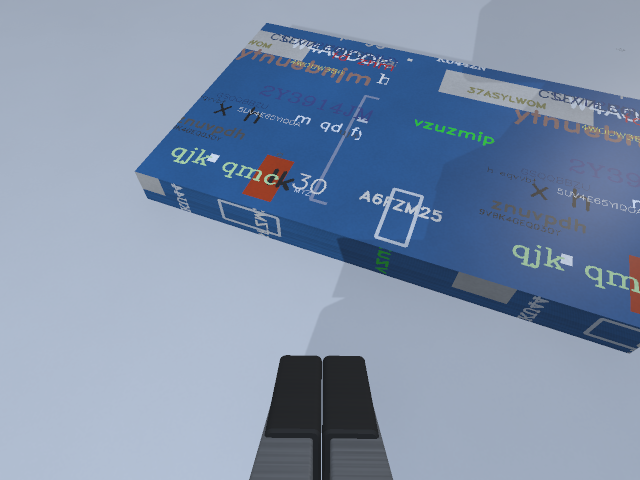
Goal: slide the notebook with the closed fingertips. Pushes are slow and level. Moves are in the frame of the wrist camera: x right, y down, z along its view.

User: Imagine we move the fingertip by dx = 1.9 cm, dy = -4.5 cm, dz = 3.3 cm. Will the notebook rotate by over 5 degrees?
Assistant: No

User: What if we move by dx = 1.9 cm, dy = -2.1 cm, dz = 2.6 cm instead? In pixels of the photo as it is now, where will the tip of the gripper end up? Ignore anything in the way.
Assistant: (385, 279)

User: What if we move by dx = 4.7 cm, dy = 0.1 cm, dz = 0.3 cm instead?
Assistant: (511, 376)

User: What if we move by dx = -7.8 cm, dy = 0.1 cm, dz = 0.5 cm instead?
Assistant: (16, 375)

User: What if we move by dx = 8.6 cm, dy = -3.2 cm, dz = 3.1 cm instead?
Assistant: (596, 243)

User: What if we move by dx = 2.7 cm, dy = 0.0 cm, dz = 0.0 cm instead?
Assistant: (435, 377)
